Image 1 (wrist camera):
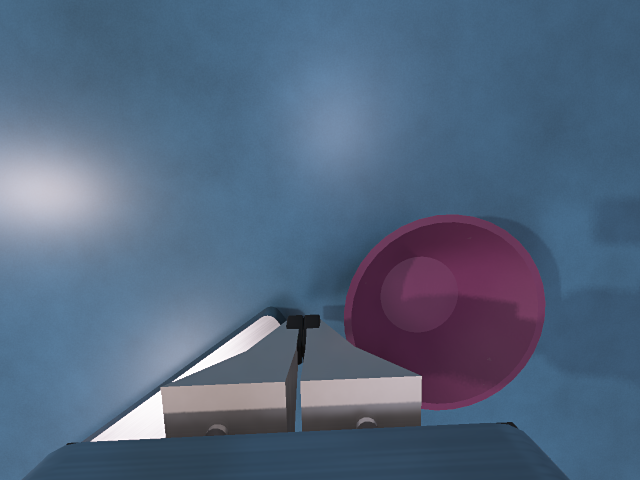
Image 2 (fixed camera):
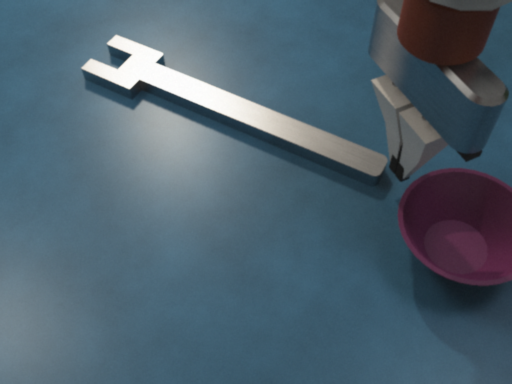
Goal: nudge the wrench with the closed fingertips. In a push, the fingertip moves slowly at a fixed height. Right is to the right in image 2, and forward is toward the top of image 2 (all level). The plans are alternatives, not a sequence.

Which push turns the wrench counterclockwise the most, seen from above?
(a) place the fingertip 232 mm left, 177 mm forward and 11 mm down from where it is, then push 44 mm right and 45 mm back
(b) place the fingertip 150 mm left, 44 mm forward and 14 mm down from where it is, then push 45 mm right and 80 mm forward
(b)

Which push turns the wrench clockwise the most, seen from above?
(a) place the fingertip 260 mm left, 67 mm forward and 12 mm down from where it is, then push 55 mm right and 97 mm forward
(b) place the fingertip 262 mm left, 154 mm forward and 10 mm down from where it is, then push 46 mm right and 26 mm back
(a)

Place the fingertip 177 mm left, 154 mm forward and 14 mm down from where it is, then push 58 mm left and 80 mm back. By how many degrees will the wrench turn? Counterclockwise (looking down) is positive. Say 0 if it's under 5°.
28

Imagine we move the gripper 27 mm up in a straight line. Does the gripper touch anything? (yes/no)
no

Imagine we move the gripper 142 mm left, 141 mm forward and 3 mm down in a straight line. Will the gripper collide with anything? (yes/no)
no

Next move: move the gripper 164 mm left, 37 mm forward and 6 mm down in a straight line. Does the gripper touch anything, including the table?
No

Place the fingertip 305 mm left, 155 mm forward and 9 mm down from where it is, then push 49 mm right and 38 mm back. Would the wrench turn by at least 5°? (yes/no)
no
